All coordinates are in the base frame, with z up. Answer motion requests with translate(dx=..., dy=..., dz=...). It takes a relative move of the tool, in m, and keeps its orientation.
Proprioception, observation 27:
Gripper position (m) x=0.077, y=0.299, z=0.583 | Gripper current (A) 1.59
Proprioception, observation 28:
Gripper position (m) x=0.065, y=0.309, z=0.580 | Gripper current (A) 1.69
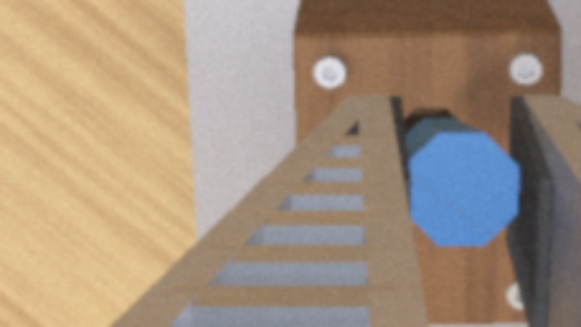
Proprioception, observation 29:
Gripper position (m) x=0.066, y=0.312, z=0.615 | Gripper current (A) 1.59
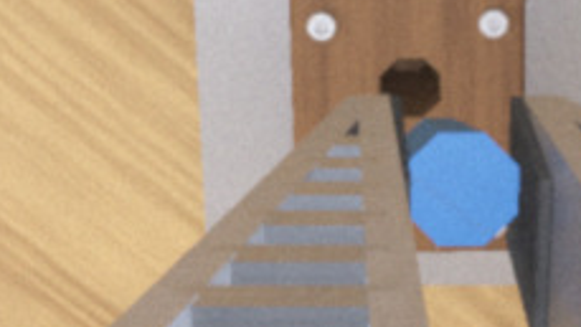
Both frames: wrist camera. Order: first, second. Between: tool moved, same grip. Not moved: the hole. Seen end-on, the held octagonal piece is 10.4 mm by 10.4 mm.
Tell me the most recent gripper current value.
1.59 A
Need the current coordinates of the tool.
x=0.066, y=0.312, z=0.615
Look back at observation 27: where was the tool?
x=0.077, y=0.299, z=0.583
